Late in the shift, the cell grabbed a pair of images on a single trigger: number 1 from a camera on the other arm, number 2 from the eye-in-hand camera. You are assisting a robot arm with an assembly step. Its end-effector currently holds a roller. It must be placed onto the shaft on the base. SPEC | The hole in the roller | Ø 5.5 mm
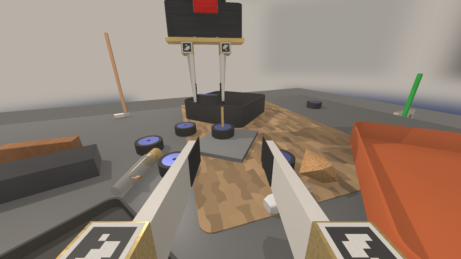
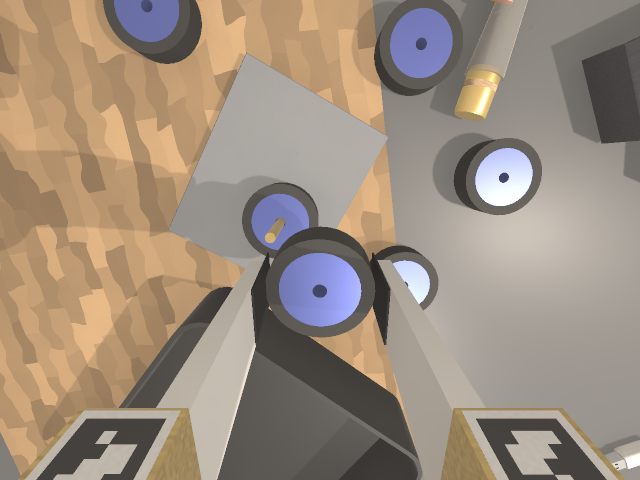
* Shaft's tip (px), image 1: (222, 106)
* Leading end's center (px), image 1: (209, 103)
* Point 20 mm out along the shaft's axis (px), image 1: (221, 95)
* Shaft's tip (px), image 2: (270, 237)
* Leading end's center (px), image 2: (321, 272)
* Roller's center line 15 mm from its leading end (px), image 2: (319, 290)
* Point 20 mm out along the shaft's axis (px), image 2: (261, 250)
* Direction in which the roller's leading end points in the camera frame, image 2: [0.05, -0.33, 0.94]
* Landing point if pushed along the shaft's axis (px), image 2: (321, 270)
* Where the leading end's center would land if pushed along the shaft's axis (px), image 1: (209, 105)
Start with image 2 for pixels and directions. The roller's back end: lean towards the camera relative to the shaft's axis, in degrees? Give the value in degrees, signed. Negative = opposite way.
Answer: -6.4
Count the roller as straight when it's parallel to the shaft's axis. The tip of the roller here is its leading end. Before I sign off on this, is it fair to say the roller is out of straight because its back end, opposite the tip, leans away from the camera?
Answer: Yes
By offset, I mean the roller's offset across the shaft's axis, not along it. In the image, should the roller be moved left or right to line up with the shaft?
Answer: Left
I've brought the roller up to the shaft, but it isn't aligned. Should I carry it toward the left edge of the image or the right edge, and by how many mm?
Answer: The left edge, 24.2 mm
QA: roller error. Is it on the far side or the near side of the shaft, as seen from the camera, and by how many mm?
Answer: Far side, 8.6 mm
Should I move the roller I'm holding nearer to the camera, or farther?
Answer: I should move it nearer.
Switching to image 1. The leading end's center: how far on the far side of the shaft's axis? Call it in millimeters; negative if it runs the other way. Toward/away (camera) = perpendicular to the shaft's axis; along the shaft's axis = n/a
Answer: +13.1
